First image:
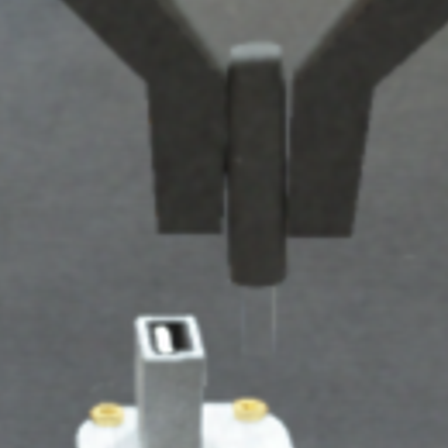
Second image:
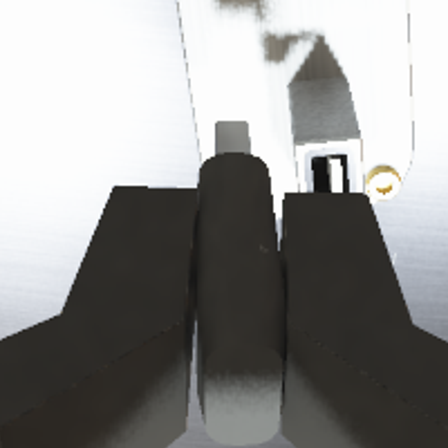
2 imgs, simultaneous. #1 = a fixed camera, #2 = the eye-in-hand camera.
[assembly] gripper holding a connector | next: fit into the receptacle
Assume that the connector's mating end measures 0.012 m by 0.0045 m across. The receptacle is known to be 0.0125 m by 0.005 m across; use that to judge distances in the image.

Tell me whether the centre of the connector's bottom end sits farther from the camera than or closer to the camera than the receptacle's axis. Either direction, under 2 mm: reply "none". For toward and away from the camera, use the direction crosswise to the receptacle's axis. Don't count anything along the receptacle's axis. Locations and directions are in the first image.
closer

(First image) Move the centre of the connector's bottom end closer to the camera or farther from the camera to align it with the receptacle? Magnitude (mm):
6.6 mm farther

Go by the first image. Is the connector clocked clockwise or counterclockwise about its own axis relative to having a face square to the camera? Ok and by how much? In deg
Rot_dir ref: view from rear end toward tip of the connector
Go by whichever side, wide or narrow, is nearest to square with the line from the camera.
1.2° clockwise

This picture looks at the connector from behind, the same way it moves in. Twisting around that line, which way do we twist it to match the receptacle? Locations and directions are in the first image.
Counterclockwise.

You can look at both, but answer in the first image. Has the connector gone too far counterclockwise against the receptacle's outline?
No

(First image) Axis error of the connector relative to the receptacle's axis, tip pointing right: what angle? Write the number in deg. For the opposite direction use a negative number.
1.9

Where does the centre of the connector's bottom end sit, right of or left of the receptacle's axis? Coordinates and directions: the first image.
right
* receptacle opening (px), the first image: (169, 336)
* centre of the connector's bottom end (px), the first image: (259, 340)
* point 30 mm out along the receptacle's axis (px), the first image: (170, 156)
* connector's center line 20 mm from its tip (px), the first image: (257, 219)
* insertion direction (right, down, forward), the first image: [0.05, 0.90, 0.43]
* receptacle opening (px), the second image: (331, 193)
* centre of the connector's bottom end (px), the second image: (230, 160)
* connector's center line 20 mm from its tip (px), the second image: (235, 244)
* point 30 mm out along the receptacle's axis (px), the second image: (353, 330)
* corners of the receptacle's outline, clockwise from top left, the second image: (310, 156), (347, 152), (352, 228), (317, 231)
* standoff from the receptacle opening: 2.1 mm
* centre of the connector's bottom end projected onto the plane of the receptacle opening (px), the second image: (231, 152)
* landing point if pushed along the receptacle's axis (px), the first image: (258, 353)
